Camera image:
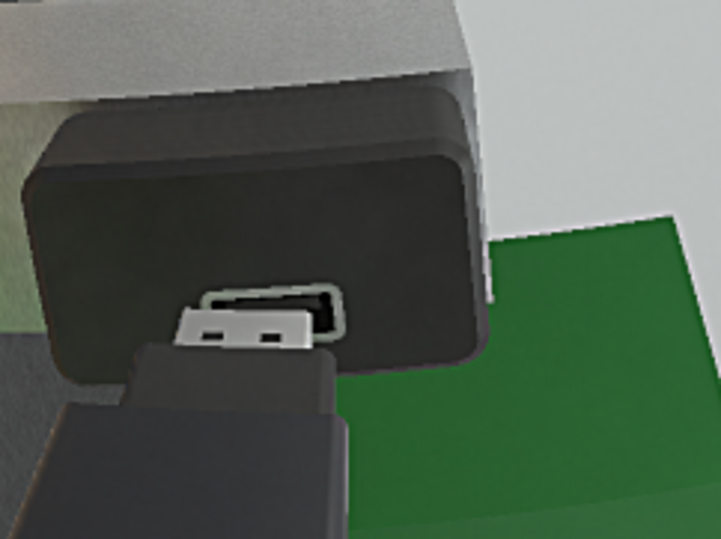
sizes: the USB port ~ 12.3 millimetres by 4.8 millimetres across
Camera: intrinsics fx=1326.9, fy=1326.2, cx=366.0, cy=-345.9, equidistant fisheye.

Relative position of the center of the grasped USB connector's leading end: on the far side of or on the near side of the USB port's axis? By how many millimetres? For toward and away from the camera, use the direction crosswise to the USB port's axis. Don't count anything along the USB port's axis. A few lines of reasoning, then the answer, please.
Tip at (247, 329), USB port at (273, 316)
Gap along the axis ≈ 8.7 mm
Pushed straight in, it lands at (253, 289)
Its miss has a component of 24.3 px to the near side
Scale that way ≈ 8.41 px/mm
Offset = 24.3 / 8.41 = 2.9 mm
Answer: Near side, 2.9 mm
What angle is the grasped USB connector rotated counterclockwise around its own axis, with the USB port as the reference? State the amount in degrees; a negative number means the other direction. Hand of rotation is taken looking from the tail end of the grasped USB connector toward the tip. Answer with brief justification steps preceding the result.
Across its tip, its midline runs from (184, 327) to (310, 331)
Matched to the USB port, that would run from (184, 333) to (310, 325)
So it's rolled about 6° clockwise
Answer: -6
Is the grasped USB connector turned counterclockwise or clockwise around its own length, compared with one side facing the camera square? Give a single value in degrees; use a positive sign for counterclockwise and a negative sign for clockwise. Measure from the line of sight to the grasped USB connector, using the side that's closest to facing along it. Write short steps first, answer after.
Across its tip, its midline runs from (184, 327) to (310, 331)
Square to the camera, that would run from (184, 318) to (310, 340)
So it's rolled about 10° counterclockwise
Answer: 10
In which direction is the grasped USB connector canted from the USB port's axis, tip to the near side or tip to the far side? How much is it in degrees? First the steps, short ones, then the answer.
Tip at (247, 329)
10 mm back along its center line: (238, 381)
If it were straight, that would be at (238, 382)
The difference has a component of 1.3 px to the near side
At about 9.24 px/mm, that's 1.3 / 9.24 = 0.1 mm
Its tail end leans asin(0.1 / 10) = 1° that way, so its tip points to the far side
Answer: Far side, 1 deg
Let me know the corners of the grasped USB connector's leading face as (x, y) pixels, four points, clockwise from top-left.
(183, 307), (310, 310), (311, 351), (185, 347)
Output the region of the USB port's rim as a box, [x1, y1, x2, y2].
[209, 291, 336, 339]
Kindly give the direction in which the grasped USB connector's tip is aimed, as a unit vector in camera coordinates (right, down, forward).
[-0.01, 0.02, 1.00]
